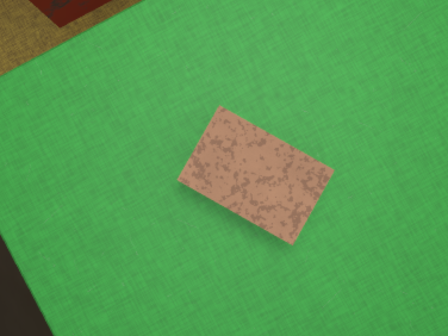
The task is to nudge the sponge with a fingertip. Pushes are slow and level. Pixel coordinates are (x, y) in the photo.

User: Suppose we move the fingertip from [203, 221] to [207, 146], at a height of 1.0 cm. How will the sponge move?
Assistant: It slides, and turns clockwise by about 35° (seen from above).
